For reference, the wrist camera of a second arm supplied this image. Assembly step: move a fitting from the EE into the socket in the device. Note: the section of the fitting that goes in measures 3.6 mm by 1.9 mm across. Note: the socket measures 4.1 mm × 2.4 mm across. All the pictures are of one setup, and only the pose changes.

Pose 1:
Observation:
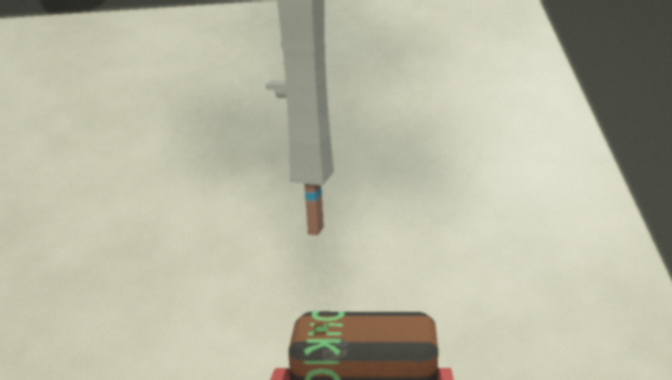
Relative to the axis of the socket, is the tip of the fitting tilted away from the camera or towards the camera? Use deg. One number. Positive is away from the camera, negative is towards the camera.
3

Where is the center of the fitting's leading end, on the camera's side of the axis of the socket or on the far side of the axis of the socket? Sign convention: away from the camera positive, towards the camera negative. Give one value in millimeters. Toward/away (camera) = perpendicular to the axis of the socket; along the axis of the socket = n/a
5

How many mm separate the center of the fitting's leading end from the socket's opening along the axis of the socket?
17 mm

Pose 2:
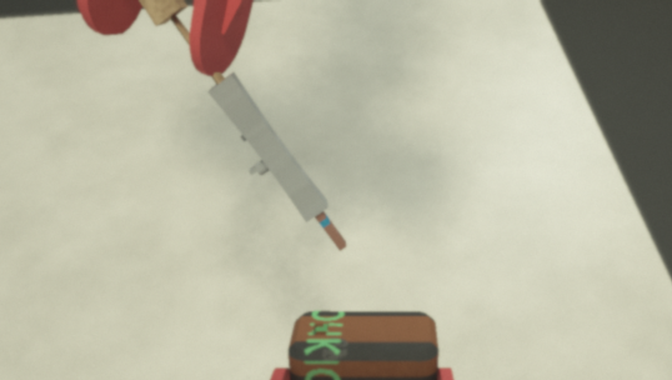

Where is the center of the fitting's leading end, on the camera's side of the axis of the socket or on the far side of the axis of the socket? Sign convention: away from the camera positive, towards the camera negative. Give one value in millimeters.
32

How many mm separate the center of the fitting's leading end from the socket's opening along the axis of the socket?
2 mm

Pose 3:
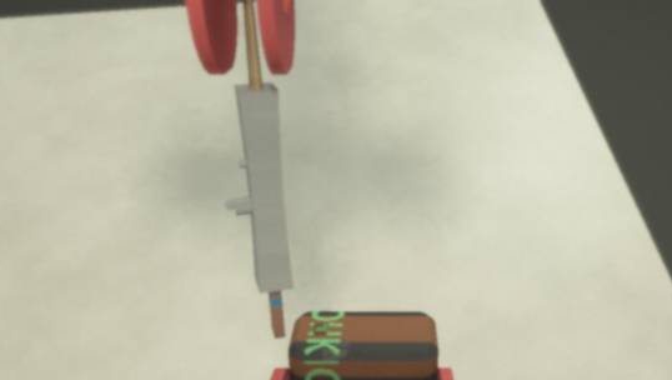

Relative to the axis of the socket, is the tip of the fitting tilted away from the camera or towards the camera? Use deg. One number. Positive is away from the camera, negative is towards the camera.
0

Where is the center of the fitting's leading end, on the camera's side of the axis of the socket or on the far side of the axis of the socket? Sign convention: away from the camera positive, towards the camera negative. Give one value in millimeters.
-2

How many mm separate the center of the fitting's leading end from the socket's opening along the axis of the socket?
1 mm

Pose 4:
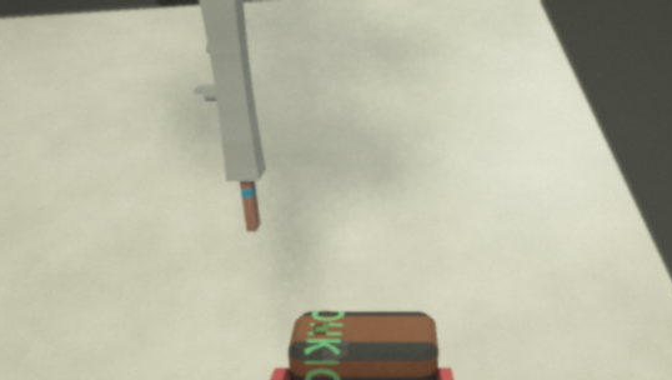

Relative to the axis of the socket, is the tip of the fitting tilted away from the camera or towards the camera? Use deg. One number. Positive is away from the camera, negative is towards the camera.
0

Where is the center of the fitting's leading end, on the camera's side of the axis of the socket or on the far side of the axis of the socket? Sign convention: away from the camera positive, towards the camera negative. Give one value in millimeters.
11

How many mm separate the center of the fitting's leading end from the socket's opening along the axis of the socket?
16 mm

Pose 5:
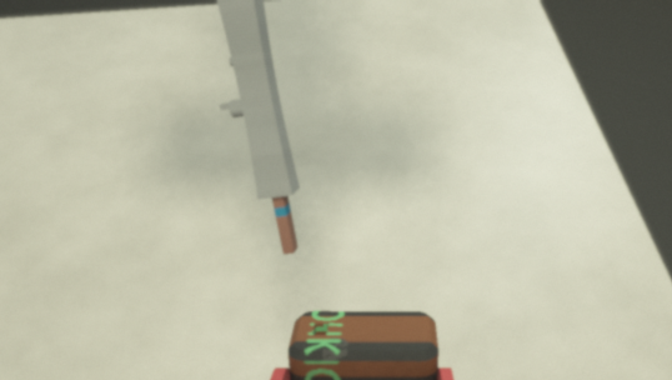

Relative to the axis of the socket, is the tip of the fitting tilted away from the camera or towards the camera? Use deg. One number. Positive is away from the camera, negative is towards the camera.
-9

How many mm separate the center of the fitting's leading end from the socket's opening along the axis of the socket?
15 mm

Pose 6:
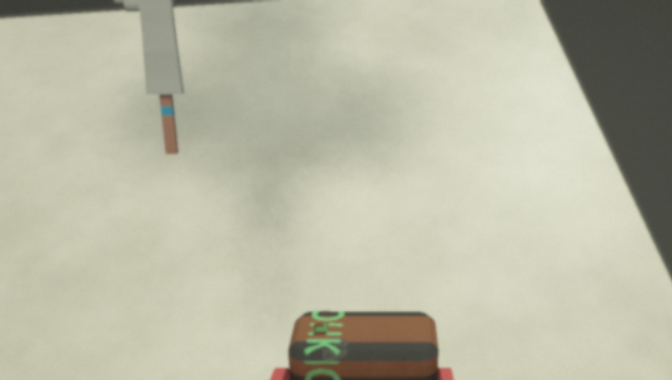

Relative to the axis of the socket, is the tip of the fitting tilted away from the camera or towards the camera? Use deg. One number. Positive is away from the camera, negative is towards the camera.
-10

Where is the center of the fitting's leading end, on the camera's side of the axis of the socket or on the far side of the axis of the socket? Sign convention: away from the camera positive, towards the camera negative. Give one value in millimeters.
17

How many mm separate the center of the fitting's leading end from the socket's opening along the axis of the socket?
29 mm

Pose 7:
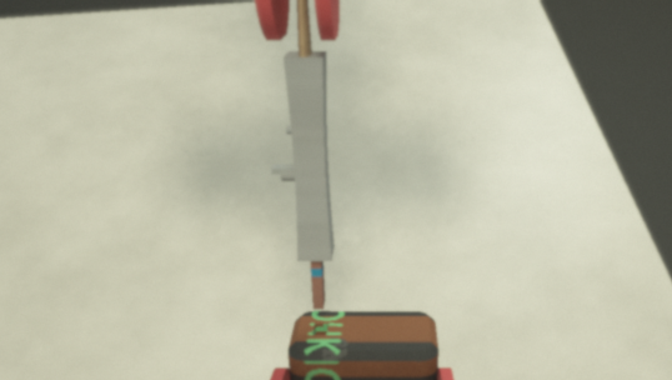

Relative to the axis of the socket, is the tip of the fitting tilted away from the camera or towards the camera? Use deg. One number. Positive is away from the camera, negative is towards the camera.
0

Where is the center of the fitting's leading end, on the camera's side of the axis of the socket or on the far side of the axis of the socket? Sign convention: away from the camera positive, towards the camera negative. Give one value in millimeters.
0

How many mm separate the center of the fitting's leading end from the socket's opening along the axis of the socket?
5 mm

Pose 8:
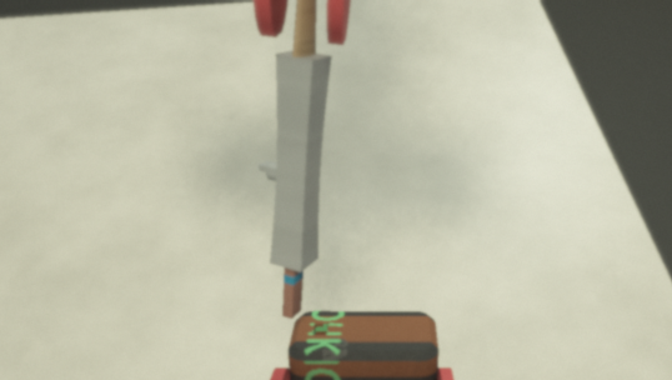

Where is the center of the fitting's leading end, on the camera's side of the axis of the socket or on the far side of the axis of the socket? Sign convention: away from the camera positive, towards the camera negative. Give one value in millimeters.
-4

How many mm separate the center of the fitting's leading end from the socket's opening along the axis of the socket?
6 mm
